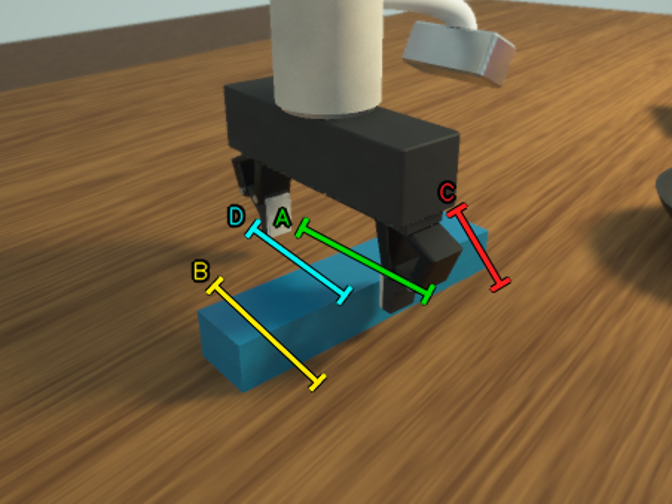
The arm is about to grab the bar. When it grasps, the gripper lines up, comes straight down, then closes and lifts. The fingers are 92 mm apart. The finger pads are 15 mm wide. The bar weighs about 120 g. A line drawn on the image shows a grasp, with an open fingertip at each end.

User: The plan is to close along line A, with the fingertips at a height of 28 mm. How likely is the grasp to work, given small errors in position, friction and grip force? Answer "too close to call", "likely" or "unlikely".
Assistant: unlikely
